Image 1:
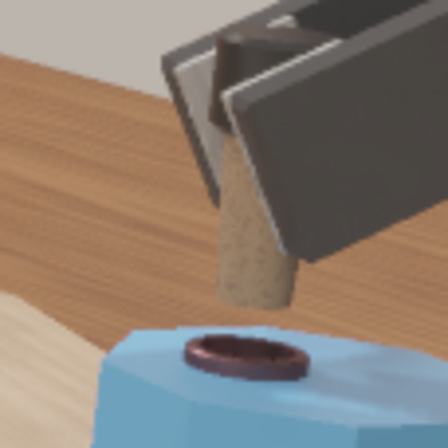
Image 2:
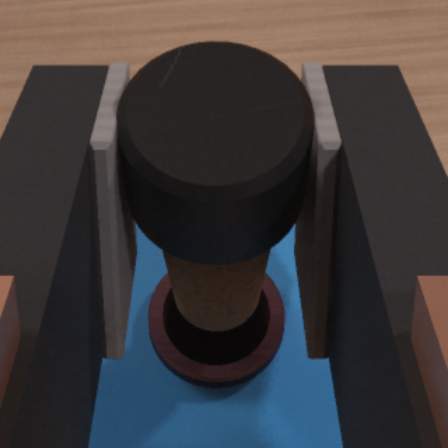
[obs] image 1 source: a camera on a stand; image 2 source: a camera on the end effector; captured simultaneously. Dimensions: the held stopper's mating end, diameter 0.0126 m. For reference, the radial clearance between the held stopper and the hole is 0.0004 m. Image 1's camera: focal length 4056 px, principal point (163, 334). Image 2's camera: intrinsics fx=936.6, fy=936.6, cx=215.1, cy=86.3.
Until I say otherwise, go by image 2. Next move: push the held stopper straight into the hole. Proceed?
Yes. It's lined up and straight, so push it straight in.
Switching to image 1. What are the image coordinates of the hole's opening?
(247, 348)
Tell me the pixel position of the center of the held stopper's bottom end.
(253, 300)
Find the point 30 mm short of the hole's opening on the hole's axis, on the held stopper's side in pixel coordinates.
(274, 128)
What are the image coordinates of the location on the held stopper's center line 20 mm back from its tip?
(270, 154)
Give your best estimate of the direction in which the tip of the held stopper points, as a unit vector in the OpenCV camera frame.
[-0.11, 0.97, 0.21]
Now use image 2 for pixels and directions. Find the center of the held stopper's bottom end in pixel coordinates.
(216, 290)
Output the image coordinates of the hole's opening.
(216, 313)
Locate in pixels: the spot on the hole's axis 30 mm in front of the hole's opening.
(215, 186)
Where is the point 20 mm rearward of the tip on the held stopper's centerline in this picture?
(216, 203)
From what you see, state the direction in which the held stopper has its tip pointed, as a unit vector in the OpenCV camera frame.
[0.01, 0.61, 0.79]
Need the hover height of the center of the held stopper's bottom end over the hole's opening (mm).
7 mm
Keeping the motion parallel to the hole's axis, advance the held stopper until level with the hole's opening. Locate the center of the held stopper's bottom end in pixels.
(216, 313)
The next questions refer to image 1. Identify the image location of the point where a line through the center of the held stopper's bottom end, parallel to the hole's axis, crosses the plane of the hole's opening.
(247, 348)
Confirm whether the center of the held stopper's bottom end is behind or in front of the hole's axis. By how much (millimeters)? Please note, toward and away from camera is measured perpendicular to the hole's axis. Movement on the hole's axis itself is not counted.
0 mm
